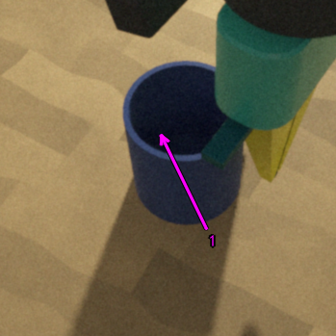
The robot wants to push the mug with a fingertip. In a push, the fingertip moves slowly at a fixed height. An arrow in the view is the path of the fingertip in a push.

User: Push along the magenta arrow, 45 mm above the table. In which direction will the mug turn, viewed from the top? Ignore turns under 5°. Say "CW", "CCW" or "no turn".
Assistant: CW
